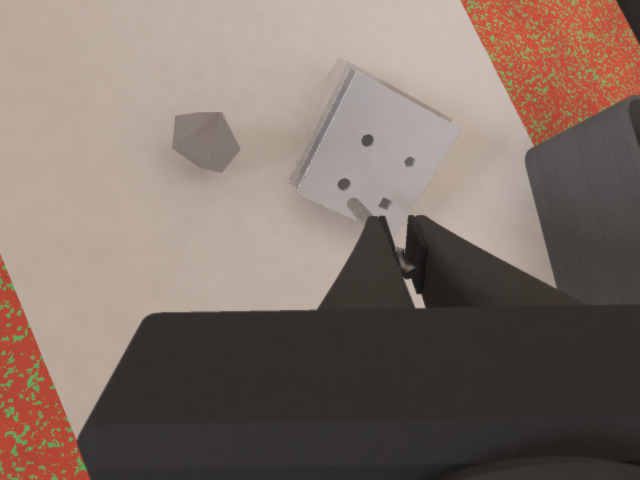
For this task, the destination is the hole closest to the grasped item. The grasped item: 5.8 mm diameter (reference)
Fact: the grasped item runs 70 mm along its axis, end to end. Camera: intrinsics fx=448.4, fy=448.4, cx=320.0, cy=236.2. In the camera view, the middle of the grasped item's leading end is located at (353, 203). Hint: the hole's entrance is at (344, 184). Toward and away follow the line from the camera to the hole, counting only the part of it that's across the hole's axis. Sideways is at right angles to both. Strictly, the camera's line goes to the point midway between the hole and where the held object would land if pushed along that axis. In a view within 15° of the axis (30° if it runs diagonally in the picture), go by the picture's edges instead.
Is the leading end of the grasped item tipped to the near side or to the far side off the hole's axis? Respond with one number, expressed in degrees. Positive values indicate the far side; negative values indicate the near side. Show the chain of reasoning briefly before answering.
If it were straight, the grasped item would be seen about 22° from end-on
It's seen about 22° from end-on
Its rear end leans 22 - 22 = 0°
Answer: 0

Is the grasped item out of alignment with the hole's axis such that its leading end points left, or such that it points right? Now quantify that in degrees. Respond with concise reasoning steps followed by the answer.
Leading end at (353, 203)
50 mm back along its center line: (390, 246)
If it were straight, that would be at (377, 255)
The difference has a component of 15.4 px right
At about 3.1 px/mm, that's 15.4 / 3.1 = 5.0 mm
Its rear end leans asin(5.0 / 50) = 6° that way, so its leading end points left
Answer: 6° left
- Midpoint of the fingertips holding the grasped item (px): (394, 237)
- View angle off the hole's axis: 19°
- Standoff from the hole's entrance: 28.1 mm
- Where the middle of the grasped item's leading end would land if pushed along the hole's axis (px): (344, 184)
